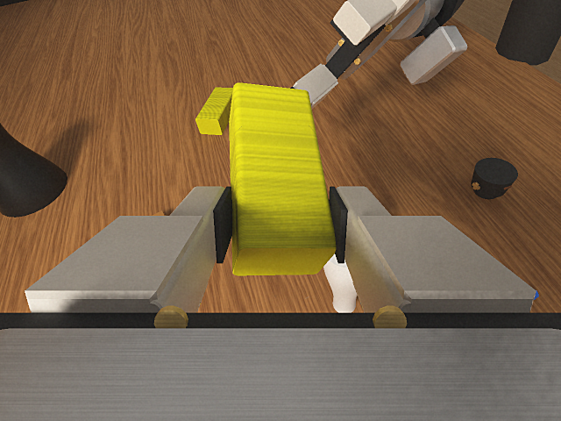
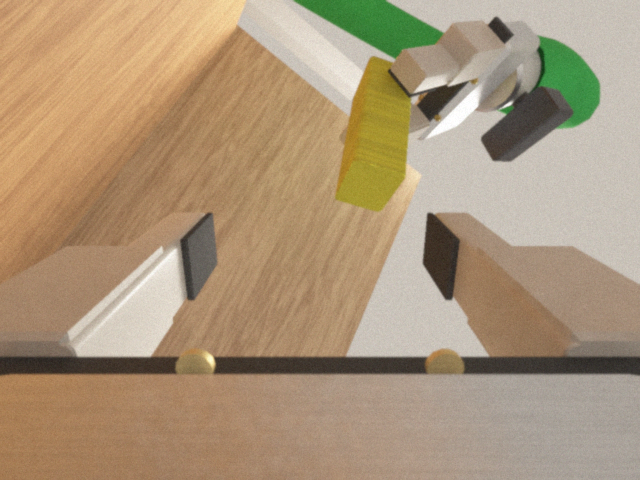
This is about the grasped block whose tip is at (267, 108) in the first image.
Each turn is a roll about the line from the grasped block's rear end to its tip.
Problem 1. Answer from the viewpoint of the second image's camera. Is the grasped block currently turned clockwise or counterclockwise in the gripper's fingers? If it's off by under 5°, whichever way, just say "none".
Counterclockwise

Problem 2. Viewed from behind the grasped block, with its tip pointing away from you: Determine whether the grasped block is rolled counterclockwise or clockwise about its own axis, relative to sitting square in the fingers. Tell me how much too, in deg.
Clockwise, 12°

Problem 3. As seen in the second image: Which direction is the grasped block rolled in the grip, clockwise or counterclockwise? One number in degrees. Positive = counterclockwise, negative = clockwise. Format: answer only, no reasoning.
12

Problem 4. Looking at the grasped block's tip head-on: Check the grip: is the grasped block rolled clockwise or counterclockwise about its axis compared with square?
Counterclockwise
